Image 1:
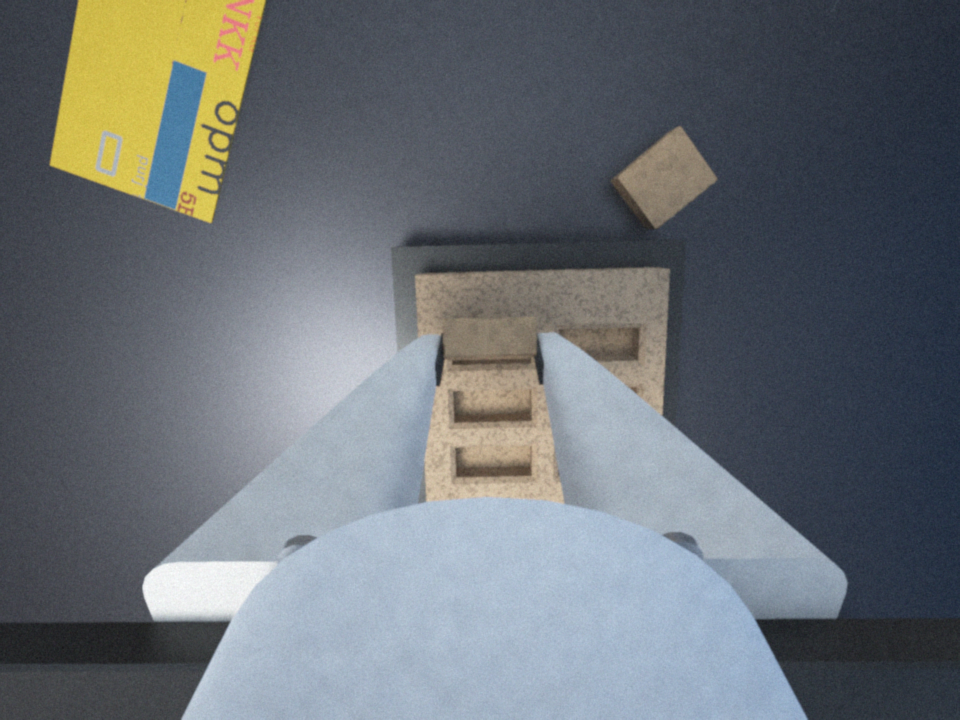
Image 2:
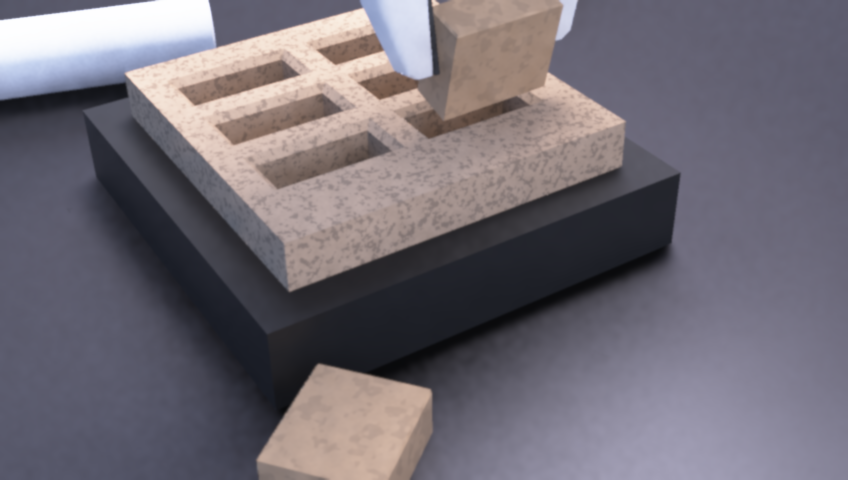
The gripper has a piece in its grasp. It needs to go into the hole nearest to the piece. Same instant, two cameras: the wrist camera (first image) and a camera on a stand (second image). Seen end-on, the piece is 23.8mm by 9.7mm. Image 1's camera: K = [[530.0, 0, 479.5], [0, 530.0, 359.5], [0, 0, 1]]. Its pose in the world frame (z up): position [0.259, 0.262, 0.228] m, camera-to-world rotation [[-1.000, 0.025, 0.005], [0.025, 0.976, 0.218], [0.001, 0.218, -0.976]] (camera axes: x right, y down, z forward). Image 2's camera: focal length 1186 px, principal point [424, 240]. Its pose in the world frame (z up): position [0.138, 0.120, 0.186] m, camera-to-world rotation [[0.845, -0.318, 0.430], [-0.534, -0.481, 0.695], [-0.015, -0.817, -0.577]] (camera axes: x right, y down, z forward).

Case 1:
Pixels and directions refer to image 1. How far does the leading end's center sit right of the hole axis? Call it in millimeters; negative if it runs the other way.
-1
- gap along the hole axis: 4 mm
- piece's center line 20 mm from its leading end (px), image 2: [496, 8]
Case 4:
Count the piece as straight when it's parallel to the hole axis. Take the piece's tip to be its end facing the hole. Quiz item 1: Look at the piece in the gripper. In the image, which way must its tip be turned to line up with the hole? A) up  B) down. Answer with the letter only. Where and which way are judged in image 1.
A
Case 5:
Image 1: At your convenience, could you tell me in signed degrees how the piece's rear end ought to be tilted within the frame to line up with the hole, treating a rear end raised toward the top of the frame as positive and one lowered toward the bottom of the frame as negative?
-15°
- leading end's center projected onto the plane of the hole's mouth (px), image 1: [487, 340]
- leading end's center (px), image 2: [481, 89]
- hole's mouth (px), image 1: [491, 348]
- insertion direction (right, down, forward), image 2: [0.01, 0.82, 0.58]
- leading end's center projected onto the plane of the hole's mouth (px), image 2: [480, 109]
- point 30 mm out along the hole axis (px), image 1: [494, 372]
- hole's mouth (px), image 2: [468, 105]
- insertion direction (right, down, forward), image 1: [0.00, -0.22, 0.98]
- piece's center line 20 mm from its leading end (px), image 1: [489, 337]
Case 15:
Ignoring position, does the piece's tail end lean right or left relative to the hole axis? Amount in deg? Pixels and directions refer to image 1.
right, 1°
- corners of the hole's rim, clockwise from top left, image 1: [450, 332], [531, 330], [532, 364], [451, 366]
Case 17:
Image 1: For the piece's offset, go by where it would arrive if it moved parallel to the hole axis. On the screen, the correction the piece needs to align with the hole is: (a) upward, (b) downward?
(b) downward
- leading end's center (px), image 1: [487, 343]
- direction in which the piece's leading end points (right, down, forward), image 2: [-0.10, 0.66, 0.75]
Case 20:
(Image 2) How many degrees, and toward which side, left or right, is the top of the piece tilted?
7 degrees, right
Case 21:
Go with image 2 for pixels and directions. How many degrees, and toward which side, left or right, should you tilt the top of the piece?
7 degrees, left
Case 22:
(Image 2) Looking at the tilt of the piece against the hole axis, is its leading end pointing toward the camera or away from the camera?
away
